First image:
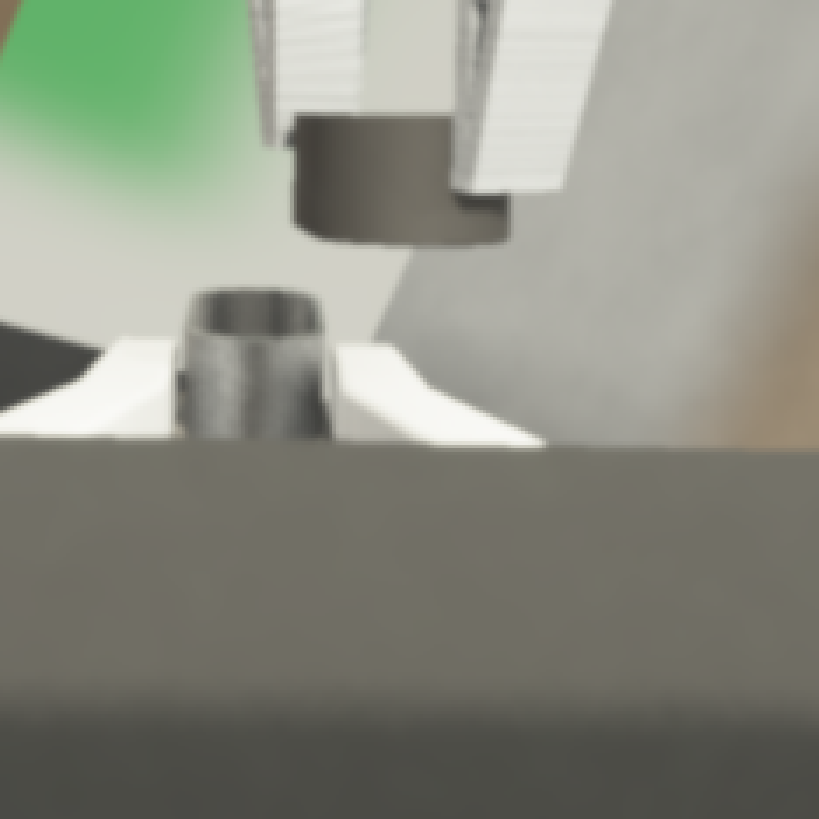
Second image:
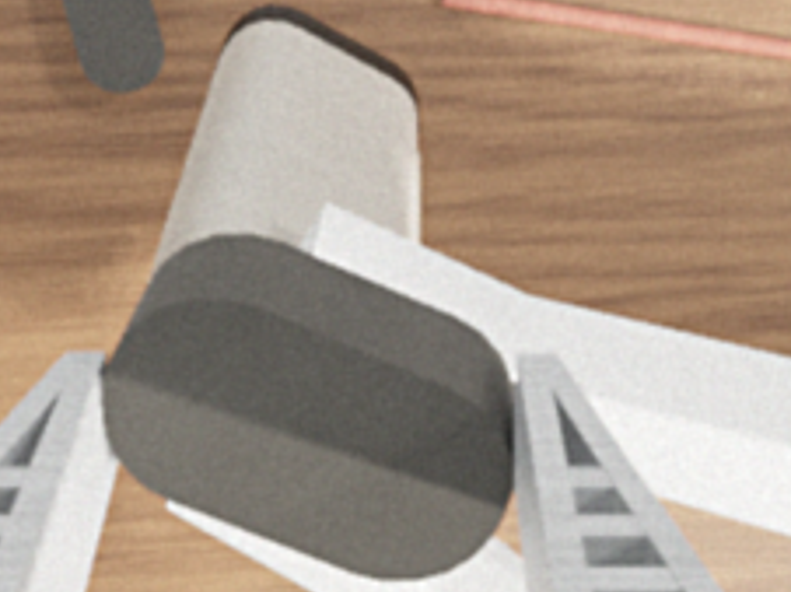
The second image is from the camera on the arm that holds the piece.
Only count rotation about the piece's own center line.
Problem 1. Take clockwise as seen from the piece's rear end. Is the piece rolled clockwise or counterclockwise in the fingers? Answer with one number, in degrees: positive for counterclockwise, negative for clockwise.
-23

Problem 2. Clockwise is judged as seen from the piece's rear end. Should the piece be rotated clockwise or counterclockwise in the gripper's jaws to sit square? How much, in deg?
Counterclockwise, 23 degrees

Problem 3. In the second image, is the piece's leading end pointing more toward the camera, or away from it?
Away
